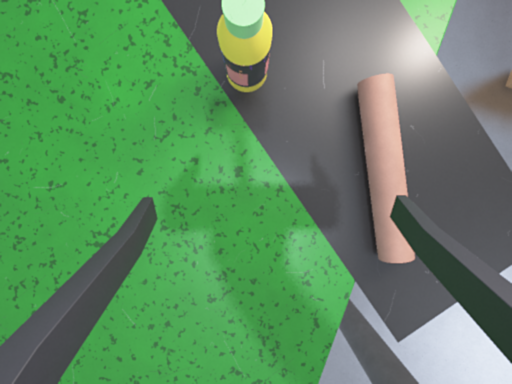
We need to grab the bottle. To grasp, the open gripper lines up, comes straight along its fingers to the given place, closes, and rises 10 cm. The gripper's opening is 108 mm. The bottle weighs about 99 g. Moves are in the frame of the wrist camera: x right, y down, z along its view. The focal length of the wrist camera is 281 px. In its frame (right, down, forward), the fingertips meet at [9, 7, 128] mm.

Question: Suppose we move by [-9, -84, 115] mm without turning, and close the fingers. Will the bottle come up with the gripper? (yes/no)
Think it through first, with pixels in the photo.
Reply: Open fingertips: [193, 103] and [317, 102]
Their height above the table: 58 mm
Way in: clear.
Between the pads: nothing. They close 26 mm to the side of it.
Answer: no

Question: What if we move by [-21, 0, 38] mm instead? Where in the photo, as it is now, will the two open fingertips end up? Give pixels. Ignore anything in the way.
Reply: [141, 204] and [325, 203]

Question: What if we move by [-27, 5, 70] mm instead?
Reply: [152, 209] and [306, 208]
